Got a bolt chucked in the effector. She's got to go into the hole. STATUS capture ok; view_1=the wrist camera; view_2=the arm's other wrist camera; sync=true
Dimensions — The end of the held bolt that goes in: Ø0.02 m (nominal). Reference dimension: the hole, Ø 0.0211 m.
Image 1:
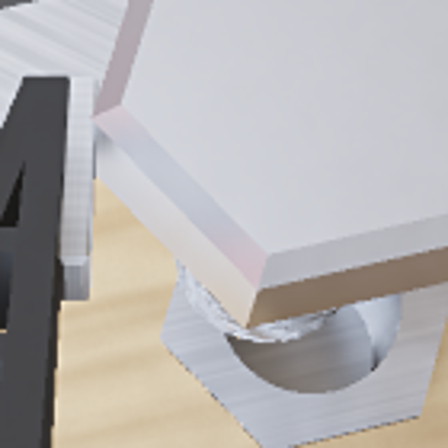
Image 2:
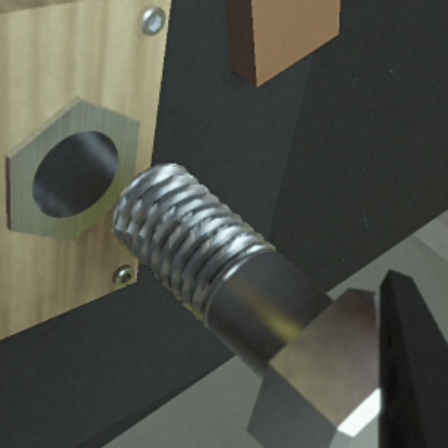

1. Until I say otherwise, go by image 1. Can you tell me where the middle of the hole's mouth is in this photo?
(310, 302)
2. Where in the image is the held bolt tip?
(265, 253)
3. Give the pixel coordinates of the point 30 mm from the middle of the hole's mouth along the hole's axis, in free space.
(331, 243)
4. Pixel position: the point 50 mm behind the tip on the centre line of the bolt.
(305, 121)
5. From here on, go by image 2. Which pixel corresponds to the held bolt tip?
(149, 203)
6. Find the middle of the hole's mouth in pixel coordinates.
(76, 175)
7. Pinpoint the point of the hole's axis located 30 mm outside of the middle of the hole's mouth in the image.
(168, 258)
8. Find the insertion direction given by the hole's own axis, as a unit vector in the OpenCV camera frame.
[-0.70, -0.62, 0.35]
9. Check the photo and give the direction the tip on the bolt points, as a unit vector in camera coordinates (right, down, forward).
[-0.69, -0.64, 0.34]
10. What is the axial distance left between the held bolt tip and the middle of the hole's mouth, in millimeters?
19.8 mm
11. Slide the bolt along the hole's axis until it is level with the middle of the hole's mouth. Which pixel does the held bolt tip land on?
(88, 149)
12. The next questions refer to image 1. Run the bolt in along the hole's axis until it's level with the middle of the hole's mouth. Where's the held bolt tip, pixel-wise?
(257, 291)
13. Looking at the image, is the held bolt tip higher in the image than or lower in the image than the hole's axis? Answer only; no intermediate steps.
Higher
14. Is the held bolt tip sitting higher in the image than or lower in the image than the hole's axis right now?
Higher
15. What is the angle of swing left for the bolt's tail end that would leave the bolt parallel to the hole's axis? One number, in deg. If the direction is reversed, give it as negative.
1
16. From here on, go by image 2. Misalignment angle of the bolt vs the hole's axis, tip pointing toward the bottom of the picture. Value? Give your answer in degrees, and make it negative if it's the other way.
-1
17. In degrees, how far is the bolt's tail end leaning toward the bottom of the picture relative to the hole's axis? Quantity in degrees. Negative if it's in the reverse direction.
1
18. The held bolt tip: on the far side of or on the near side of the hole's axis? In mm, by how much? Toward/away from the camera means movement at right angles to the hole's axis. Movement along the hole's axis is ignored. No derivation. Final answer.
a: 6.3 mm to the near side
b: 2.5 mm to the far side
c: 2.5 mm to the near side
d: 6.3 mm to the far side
c
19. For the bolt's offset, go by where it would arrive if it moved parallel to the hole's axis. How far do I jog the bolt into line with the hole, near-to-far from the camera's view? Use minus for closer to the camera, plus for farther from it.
+2.5 mm
